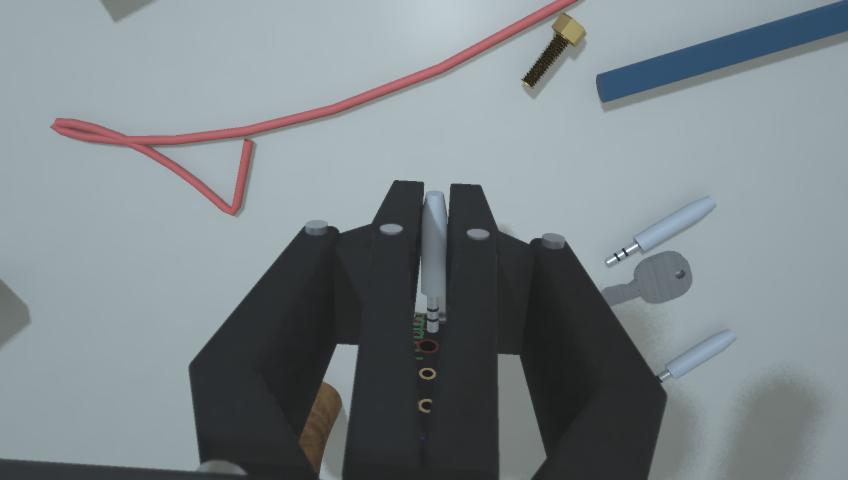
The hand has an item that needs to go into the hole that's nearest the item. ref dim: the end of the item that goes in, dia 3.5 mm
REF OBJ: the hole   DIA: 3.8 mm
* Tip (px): (432,330)
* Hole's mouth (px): (427,405)
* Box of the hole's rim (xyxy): [421, 401, 433, 410]
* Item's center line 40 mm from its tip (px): (434,207)
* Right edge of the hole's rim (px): (433,406)
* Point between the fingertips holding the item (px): (435,220)
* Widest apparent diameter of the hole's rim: 12 px
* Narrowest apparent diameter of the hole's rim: 9 px
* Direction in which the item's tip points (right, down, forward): [-0.01, 0.92, 0.40]
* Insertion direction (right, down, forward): [-0.05, 0.90, 0.44]
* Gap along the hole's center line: 26 mm
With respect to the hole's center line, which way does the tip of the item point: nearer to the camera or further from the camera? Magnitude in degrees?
Nearer, 2.1°
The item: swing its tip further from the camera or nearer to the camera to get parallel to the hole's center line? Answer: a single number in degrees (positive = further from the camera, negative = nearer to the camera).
+2.1
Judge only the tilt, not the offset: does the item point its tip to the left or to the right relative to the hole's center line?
Right
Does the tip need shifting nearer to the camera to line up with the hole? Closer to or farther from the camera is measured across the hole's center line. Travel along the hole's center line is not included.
Yes
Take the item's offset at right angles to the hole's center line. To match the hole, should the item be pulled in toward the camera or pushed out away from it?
Pulled in
